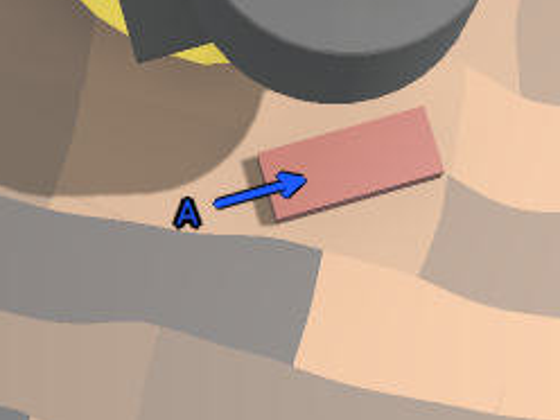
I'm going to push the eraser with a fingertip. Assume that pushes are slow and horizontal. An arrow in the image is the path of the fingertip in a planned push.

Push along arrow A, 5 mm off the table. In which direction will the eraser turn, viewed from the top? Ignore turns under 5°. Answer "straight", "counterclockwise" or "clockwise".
straight
